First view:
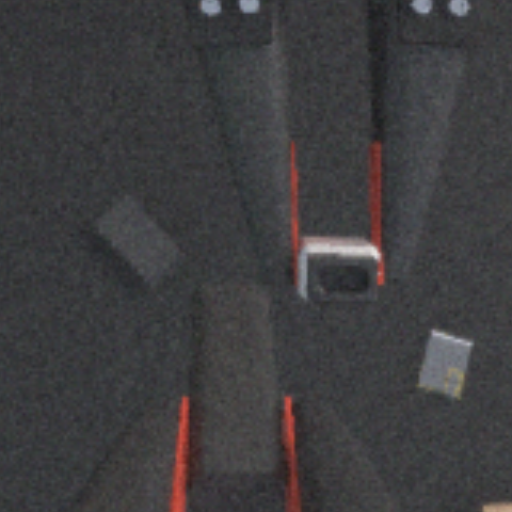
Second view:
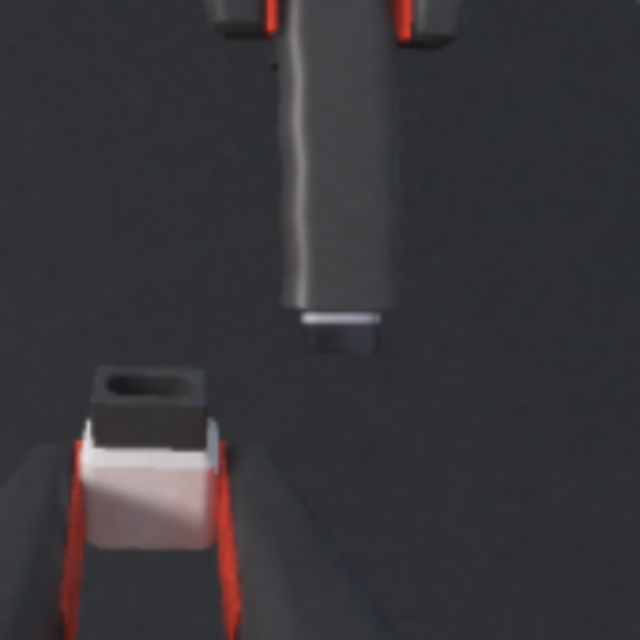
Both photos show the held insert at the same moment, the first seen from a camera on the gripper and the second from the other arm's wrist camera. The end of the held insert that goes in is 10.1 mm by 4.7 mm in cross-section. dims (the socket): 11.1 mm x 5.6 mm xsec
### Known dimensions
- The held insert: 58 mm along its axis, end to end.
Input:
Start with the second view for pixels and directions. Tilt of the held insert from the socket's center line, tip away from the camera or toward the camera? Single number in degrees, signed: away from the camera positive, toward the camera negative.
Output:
-20
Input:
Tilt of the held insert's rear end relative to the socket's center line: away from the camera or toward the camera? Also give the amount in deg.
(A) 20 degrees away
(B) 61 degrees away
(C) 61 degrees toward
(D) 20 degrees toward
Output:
A
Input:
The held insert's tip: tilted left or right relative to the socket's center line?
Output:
Right
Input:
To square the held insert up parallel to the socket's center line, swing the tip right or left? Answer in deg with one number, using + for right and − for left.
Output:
-4
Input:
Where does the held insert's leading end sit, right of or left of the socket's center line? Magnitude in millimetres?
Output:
Right, 24.4 mm
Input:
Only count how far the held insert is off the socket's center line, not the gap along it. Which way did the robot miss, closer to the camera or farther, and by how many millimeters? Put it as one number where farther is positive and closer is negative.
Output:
+4.9 mm
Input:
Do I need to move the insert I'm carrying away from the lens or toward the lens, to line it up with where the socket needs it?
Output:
I need to move it toward the lens.
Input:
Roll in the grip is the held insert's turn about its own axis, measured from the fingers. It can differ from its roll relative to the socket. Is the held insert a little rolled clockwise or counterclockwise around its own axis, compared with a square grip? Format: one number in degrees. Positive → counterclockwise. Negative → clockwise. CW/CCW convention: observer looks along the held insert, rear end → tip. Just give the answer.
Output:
-4
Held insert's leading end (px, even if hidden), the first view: (228, 296)
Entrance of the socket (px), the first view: (343, 280)
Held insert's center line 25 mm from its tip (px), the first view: (231, 369)
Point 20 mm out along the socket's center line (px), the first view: (356, 300)
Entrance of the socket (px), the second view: (150, 383)
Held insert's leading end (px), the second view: (341, 351)
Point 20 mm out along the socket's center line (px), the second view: (151, 237)
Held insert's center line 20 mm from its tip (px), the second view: (340, 198)
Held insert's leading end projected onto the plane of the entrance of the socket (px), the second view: (337, 377)
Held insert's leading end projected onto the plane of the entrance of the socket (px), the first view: (228, 292)
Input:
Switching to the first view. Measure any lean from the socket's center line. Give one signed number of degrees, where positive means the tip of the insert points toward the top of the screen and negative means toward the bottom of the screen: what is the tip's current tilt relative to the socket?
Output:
20
